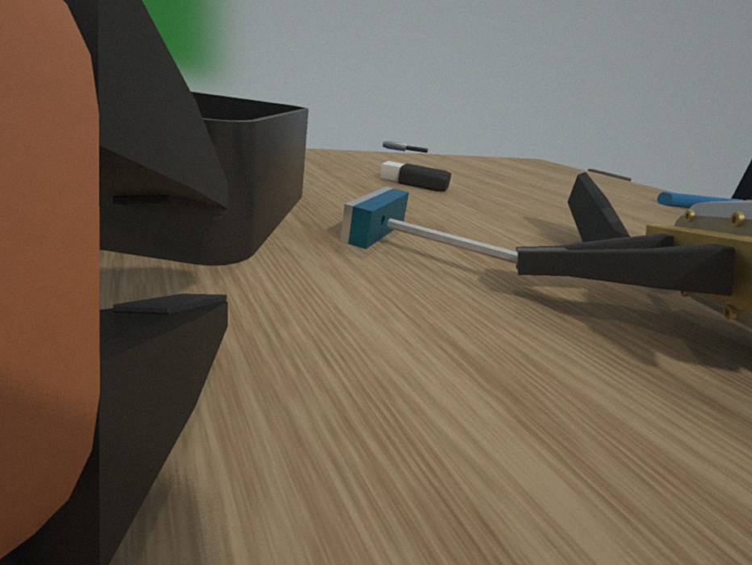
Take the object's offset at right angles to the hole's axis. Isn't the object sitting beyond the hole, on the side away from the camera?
No

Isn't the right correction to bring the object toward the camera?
No

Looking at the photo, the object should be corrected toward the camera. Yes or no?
No

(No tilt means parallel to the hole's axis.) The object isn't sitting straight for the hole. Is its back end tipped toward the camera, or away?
Toward
